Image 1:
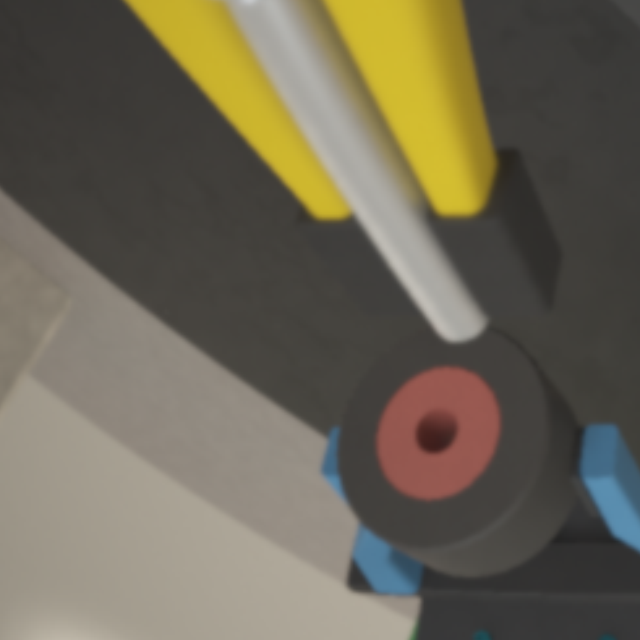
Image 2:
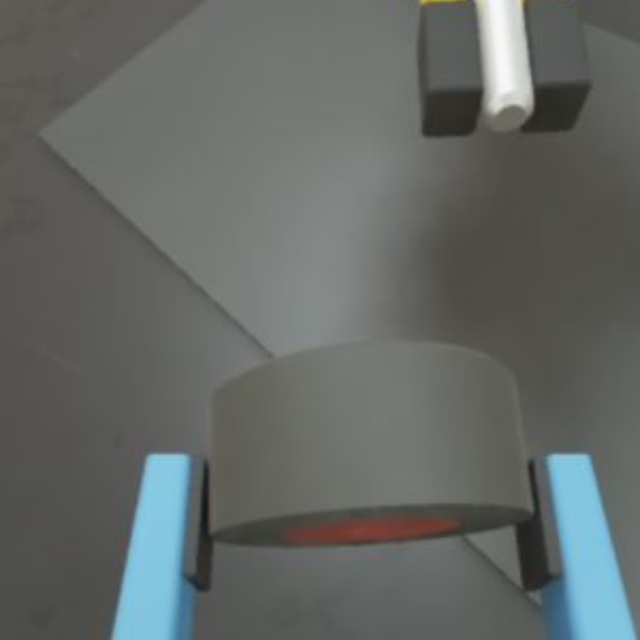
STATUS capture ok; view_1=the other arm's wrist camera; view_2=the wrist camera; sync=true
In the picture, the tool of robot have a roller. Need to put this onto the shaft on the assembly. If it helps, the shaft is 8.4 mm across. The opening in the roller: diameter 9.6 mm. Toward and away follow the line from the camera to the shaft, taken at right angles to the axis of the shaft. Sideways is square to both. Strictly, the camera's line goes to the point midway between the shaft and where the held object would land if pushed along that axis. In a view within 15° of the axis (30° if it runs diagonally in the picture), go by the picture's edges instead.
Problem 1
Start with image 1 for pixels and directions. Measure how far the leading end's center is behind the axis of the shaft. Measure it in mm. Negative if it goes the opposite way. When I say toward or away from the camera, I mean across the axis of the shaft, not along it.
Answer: 23
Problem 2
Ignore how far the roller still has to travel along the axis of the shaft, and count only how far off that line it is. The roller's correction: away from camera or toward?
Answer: Toward the camera.
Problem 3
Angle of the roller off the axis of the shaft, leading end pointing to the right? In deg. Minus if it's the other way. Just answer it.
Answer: -4
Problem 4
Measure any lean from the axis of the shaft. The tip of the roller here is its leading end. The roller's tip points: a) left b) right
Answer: a
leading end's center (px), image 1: [436, 430]
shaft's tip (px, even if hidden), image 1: [466, 318]
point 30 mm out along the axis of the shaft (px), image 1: [530, 411]
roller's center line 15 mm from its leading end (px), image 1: [467, 457]
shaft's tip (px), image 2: [509, 118]
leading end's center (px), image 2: [359, 403]
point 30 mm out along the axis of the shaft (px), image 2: [524, 270]
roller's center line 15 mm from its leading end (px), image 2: [366, 494]
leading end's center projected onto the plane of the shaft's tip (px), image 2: [353, 144]
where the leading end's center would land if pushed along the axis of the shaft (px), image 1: [313, 291]
